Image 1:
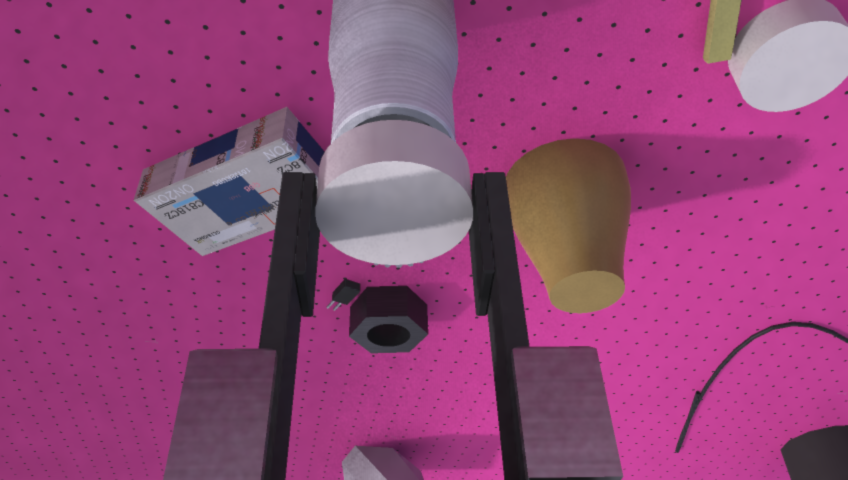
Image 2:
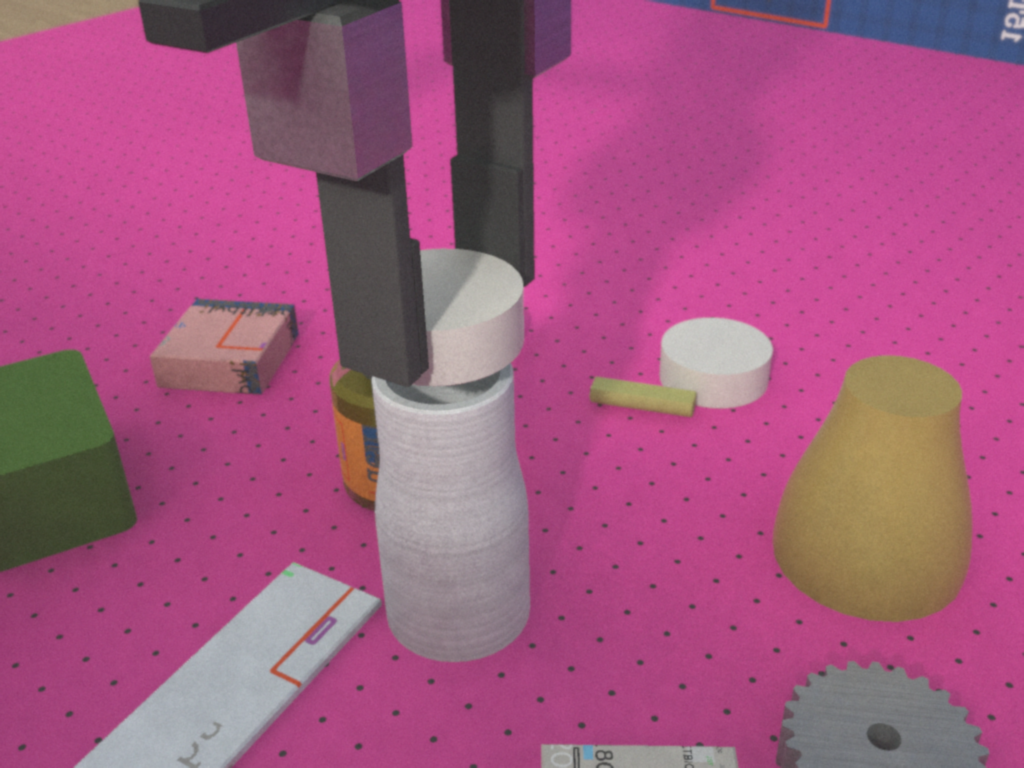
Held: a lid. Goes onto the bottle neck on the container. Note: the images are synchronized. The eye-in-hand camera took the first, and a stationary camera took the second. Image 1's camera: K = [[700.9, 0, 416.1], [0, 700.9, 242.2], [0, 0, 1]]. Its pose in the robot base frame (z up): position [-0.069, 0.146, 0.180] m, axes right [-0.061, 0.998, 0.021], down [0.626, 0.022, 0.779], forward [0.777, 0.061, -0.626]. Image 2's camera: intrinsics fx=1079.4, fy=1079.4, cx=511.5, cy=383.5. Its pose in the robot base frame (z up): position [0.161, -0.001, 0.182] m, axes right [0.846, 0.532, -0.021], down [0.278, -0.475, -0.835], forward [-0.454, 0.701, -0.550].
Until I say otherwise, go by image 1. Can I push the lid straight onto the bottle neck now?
Yes. It's lined up and straight, so guide it straight on.
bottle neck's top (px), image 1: [393, 153]
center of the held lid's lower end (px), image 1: [394, 176]
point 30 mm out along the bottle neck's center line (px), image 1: [393, 254]
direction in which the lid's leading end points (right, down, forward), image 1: [-0.02, -0.78, 0.63]
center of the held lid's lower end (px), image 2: [440, 341]
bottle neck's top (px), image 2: [442, 371]
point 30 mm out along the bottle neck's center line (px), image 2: [433, 241]
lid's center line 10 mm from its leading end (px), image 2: [437, 298]
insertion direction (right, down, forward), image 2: [0.02, 0.83, 0.55]
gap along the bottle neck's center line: 7.4 mm
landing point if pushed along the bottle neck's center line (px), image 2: [442, 371]
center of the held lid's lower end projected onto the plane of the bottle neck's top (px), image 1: [394, 153]

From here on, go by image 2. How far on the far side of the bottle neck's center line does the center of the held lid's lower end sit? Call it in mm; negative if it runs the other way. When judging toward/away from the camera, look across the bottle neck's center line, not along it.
0.2

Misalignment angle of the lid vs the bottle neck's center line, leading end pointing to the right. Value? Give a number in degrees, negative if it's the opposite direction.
0.0
